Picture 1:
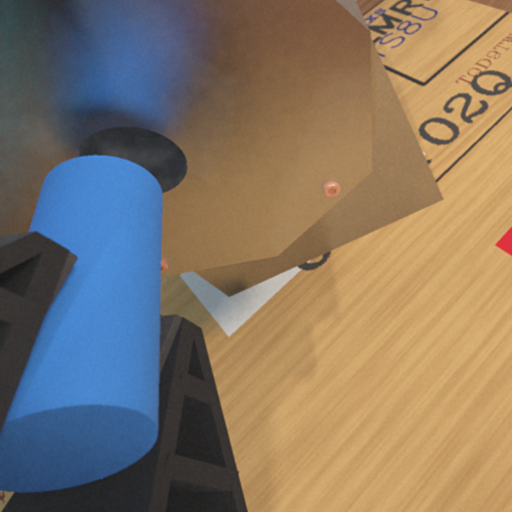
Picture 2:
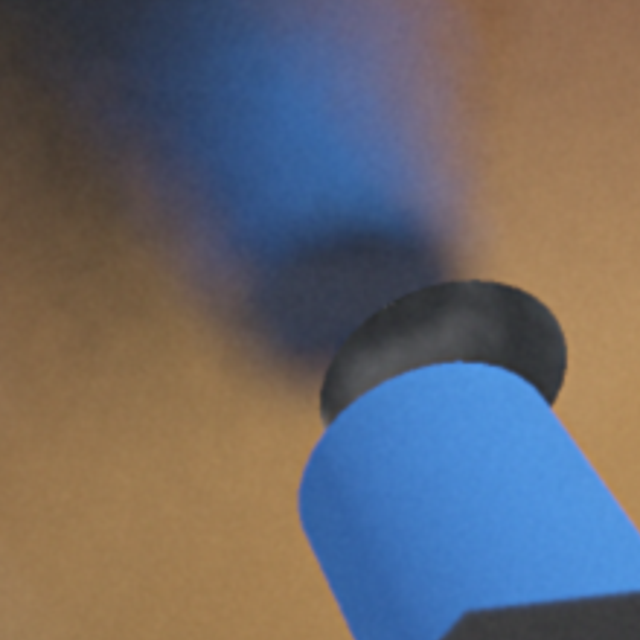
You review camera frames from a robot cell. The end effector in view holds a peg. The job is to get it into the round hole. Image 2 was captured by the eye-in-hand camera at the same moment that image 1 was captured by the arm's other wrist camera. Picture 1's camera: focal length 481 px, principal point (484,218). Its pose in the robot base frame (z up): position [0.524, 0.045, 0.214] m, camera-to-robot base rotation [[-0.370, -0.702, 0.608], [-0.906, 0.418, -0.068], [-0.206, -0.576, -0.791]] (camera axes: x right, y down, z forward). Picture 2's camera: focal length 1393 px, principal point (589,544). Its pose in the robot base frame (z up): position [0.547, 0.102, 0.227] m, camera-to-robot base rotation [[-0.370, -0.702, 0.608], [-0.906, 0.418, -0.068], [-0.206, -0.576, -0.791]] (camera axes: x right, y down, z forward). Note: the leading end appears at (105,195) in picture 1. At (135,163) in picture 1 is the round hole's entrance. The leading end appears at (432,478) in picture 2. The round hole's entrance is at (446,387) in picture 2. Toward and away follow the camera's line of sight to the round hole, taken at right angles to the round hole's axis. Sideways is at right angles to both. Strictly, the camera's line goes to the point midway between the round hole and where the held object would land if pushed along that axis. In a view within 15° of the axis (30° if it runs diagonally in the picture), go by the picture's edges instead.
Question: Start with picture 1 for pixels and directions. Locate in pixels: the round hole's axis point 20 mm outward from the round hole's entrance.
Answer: (127,232)

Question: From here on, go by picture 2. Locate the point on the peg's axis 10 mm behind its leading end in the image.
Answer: (488,575)

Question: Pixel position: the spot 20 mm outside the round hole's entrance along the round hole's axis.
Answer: (543,587)

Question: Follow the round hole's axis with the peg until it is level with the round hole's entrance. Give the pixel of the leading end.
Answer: (392,389)

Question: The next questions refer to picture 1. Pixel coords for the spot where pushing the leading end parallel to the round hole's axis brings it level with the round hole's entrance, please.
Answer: (110,164)

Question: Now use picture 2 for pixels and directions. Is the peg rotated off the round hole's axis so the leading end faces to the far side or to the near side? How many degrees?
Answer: 4° to the far side

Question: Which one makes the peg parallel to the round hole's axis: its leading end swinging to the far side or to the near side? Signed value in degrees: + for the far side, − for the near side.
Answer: -4

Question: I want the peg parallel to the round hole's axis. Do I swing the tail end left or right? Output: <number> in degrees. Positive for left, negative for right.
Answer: 4

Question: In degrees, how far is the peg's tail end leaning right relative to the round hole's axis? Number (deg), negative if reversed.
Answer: 4

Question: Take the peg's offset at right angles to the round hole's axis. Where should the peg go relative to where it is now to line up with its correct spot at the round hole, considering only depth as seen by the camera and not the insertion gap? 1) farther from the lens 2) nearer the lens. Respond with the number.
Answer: 1

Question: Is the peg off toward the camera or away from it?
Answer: toward

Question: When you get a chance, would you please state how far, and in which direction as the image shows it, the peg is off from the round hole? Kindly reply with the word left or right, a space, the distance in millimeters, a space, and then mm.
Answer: left 3.6 mm

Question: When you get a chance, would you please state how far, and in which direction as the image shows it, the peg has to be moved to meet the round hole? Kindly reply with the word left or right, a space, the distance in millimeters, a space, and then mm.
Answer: right 3.6 mm
